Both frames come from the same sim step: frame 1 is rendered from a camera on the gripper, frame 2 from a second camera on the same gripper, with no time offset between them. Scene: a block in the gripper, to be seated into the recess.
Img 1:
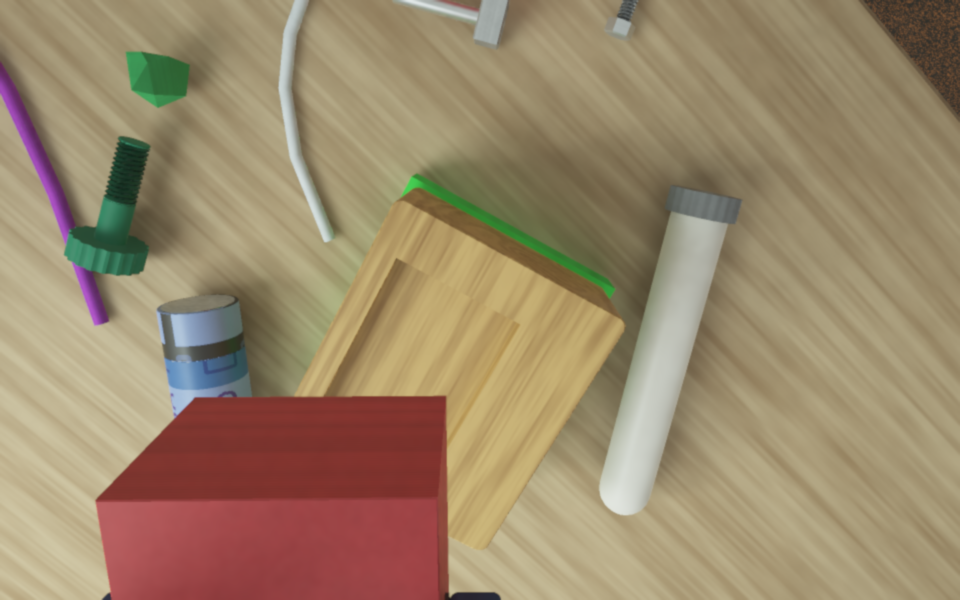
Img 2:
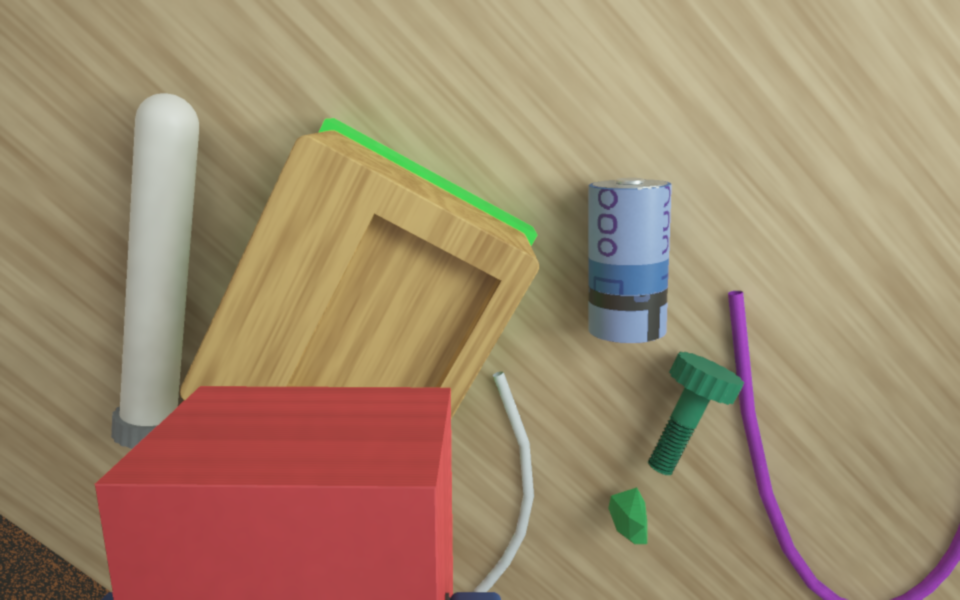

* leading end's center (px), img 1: [332, 564]
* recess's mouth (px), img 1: [410, 379]
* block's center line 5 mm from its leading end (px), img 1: [325, 585]
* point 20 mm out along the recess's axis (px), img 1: [400, 408]
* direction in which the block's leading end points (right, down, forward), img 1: [-0.02, -0.26, 0.96]
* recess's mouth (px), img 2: [389, 338]
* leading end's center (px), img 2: [336, 555]
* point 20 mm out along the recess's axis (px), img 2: [381, 364]
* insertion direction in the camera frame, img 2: [-0.02, -0.28, 0.96]
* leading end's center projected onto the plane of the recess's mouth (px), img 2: [393, 352]
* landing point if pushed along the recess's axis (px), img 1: [406, 365]
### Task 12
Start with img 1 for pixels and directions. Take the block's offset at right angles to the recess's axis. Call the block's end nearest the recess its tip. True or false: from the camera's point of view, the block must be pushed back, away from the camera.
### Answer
True
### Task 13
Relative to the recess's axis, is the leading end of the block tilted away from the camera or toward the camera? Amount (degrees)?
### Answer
0.1° toward
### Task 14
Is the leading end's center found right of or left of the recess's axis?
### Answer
left
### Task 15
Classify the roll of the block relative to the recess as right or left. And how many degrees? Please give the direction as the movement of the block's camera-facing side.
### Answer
28.8° left
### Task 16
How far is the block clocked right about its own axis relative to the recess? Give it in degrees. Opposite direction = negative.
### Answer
-28.8
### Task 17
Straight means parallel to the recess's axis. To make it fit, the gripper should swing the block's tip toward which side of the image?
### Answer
Right
